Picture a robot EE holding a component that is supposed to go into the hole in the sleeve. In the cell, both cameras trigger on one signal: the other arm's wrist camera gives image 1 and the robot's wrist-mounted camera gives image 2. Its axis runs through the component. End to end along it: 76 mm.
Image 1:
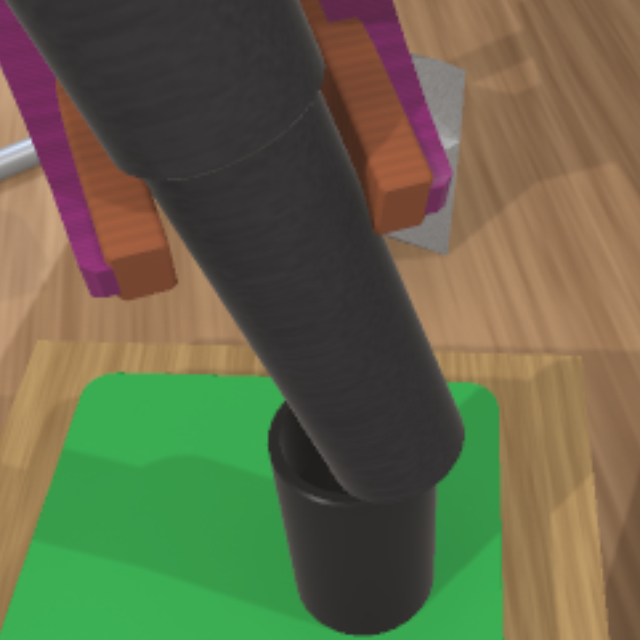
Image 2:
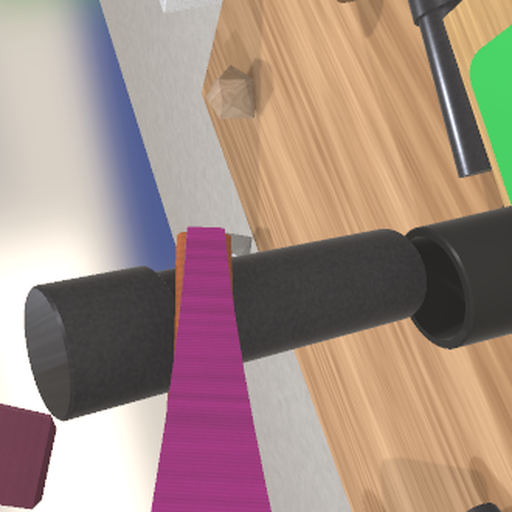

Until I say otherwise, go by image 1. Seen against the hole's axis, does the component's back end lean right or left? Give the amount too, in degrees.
17° left
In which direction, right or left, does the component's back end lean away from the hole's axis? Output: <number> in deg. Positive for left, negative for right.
17
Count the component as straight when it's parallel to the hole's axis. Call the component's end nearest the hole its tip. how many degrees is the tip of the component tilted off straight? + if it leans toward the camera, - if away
+2°
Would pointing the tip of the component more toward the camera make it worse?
Yes
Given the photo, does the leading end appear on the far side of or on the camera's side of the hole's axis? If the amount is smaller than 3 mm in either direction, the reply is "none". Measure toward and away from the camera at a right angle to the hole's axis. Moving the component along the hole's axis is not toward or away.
Camera's side
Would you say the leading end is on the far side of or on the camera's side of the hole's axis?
Camera's side
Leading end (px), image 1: (397, 444)
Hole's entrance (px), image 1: (353, 433)
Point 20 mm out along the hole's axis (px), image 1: (344, 340)
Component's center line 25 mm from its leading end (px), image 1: (333, 323)
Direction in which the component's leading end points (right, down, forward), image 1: [0.27, 0.61, 0.75]
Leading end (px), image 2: (388, 274)
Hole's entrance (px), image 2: (430, 288)
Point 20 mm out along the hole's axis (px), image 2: (337, 311)
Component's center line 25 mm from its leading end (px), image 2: (293, 296)
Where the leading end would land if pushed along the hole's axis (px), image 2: (406, 270)
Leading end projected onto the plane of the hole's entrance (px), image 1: (398, 461)
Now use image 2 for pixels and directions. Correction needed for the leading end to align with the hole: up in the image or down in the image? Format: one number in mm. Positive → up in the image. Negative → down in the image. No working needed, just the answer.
-4.7
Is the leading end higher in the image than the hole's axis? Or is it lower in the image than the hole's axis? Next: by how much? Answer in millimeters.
4.7 mm higher
